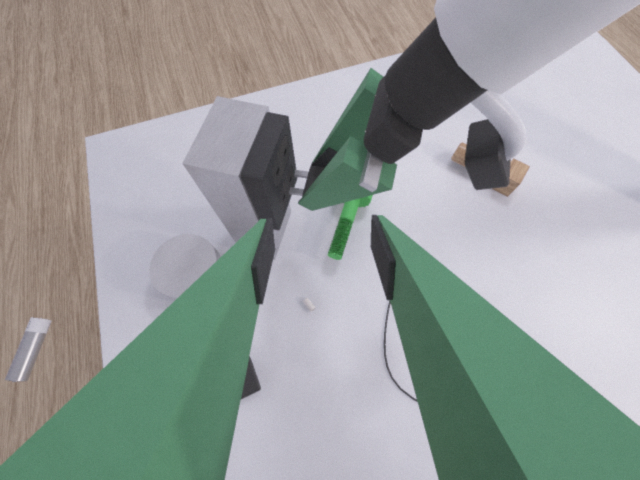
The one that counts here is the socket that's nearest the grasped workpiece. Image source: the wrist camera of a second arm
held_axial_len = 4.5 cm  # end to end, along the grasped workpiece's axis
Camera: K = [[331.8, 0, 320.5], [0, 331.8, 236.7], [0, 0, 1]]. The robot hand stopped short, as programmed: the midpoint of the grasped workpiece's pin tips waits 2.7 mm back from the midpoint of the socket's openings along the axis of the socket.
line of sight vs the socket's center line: 76 degrees
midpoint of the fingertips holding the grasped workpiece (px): (311, 187)
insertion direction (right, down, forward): [-0.97, -0.23, 0.12]
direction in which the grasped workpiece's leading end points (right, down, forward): [-0.97, -0.16, 0.16]

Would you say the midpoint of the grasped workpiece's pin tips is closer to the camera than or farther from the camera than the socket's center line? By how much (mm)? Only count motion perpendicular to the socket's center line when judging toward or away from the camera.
Can't tell exactly from this view: somewhere between 11.0 mm closer and 7.0 mm farther. A closer look or another angle would help.
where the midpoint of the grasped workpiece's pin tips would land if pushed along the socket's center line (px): (289, 181)
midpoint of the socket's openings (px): (287, 188)
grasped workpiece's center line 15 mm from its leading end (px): (306, 183)
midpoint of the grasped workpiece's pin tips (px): (292, 181)

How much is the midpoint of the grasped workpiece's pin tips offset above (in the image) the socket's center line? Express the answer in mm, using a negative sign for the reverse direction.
+8.0

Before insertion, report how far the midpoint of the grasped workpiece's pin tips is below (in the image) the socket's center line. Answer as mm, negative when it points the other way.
-8.0

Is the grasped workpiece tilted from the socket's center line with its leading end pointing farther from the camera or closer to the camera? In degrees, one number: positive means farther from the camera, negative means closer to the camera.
+2

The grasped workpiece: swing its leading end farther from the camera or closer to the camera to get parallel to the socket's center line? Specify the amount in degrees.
2 degrees closer

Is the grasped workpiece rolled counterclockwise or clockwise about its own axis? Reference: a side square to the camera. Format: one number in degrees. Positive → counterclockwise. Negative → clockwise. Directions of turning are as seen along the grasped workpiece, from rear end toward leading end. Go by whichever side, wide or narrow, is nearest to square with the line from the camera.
-33

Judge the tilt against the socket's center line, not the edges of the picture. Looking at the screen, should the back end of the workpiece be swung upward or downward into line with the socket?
downward
